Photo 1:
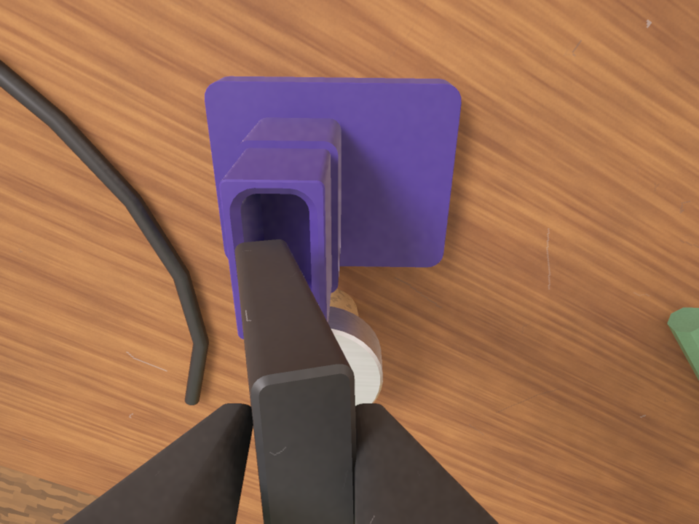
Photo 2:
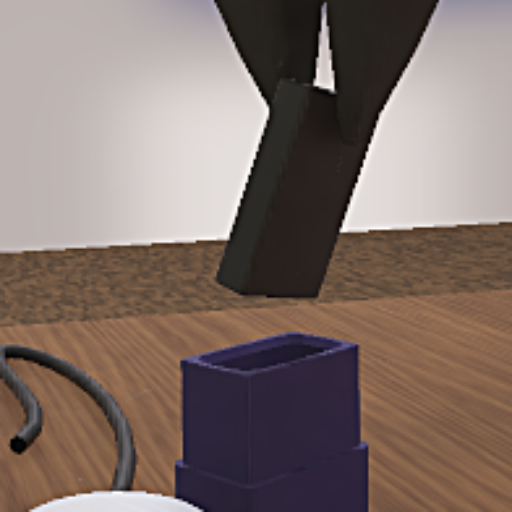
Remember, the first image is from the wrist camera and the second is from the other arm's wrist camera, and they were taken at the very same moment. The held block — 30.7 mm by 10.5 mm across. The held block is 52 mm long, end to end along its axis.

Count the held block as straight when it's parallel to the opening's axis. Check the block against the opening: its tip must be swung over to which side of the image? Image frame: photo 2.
Right
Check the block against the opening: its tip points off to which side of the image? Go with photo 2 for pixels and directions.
Left
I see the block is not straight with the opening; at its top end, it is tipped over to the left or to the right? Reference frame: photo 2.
It is tipped to the right.
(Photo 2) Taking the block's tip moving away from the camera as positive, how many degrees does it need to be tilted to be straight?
-2°
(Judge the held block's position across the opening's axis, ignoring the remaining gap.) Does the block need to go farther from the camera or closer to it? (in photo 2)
Farther from the camera, by 1.1 mm.
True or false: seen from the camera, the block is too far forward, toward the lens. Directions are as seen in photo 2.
True
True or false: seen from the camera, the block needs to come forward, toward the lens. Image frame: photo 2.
False
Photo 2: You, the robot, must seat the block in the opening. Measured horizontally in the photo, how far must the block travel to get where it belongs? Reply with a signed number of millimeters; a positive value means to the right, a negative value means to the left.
+1.0 mm
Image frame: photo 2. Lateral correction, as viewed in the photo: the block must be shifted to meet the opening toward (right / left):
Right
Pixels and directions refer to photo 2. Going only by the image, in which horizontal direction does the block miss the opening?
Leftward
